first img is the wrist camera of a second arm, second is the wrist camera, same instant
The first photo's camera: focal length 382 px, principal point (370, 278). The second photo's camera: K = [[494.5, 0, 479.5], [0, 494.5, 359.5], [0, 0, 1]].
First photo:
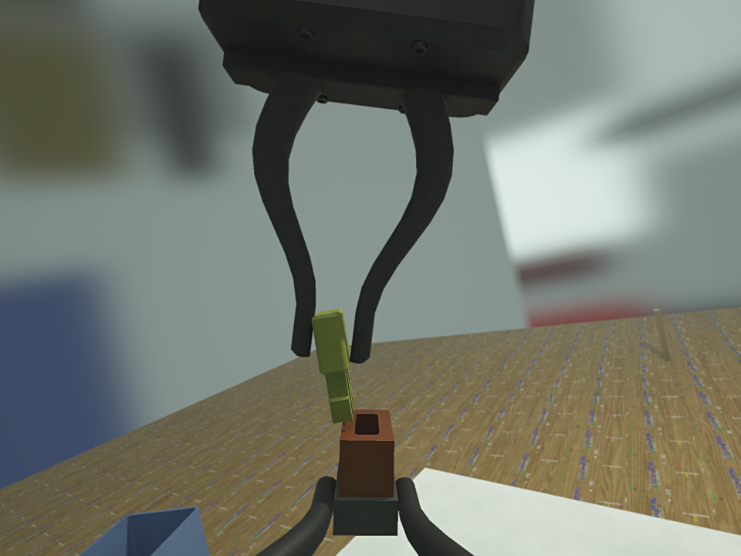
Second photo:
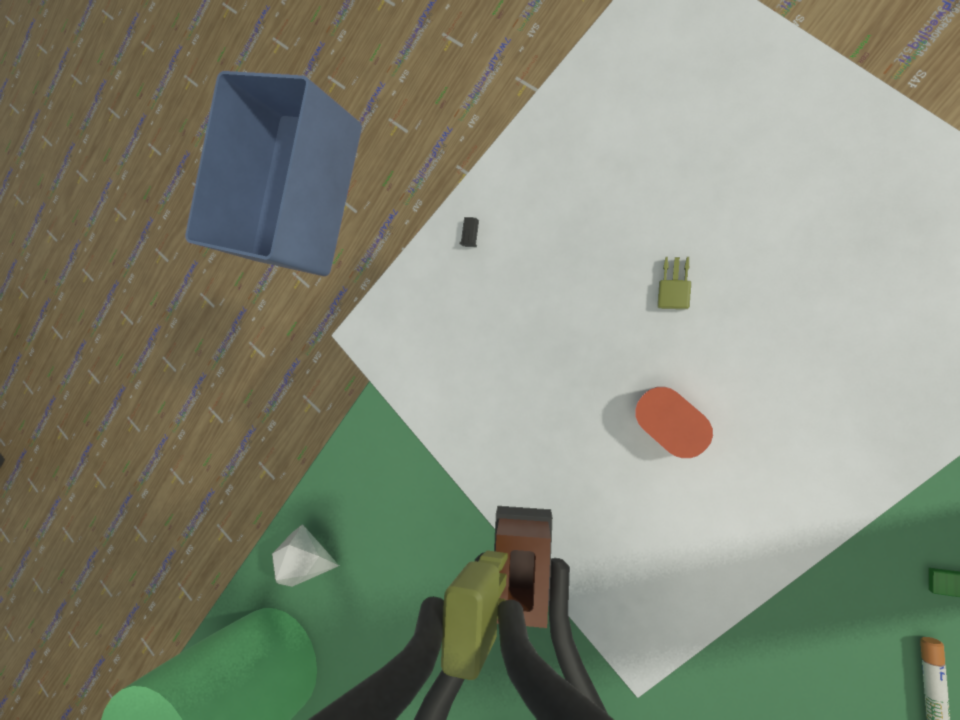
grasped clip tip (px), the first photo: (344, 413)
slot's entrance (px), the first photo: (366, 423)
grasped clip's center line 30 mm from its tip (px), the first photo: (330, 330)
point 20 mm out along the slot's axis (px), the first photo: (367, 366)
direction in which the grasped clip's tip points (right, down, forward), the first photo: [0.16, 0.99, 0.00]
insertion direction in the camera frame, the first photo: [-0.02, 1.00, 0.00]
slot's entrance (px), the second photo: (521, 580)
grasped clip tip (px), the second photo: (495, 577)
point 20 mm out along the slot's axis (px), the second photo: (520, 610)
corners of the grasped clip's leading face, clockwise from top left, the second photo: (486, 550), (507, 553), (505, 604), (484, 601)
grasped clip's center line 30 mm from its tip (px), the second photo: (468, 621)
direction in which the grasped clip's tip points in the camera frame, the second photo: [0.27, 0.04, 0.96]
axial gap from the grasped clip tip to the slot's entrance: 2.8 mm
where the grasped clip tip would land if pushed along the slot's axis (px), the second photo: (496, 573)
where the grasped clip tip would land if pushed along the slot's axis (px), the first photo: (344, 421)

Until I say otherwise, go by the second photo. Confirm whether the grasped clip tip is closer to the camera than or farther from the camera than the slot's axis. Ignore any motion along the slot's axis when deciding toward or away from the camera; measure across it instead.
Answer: closer

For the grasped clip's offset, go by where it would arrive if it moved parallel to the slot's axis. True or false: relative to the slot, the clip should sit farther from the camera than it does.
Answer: True

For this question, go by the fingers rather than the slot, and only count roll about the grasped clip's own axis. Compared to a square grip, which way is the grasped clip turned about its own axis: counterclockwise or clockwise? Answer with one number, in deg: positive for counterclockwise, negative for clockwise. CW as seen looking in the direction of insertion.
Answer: -0.1

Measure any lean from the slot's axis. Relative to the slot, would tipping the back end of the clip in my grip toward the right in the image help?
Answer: Yes

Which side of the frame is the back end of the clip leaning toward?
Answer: Left
